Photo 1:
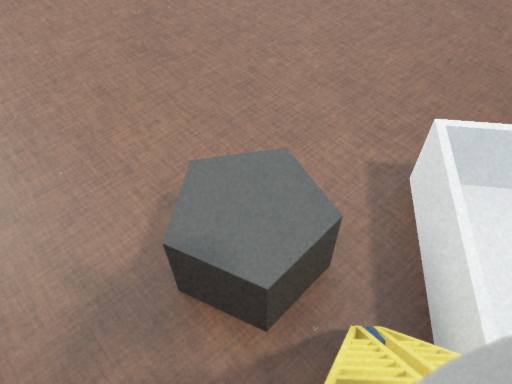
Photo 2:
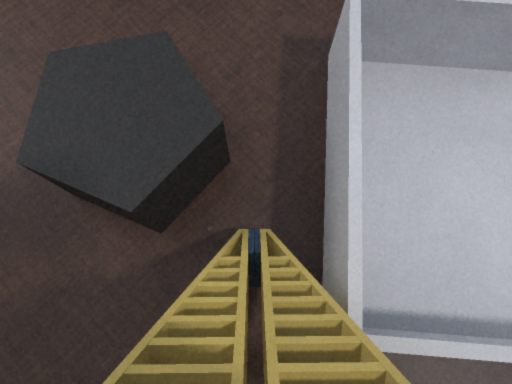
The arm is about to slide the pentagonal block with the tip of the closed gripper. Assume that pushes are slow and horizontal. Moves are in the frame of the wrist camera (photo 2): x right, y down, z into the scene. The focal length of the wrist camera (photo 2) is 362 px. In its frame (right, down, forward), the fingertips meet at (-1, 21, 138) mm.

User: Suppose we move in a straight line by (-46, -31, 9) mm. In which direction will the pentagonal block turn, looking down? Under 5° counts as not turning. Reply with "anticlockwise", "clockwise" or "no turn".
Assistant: clockwise

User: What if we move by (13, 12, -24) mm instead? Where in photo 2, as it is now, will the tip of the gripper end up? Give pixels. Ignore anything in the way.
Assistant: (296, 296)

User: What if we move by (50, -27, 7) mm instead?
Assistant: (378, 176)

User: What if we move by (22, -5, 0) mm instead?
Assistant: (313, 233)
